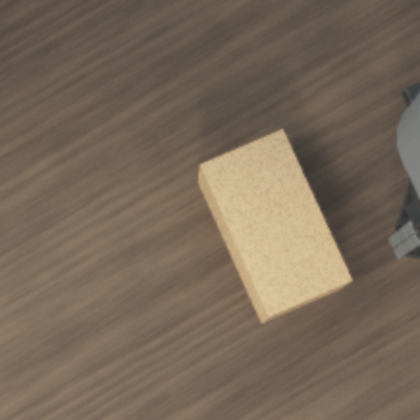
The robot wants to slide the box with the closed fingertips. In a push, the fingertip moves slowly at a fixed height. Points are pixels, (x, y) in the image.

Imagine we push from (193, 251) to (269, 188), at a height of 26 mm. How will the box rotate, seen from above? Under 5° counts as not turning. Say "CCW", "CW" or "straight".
CW
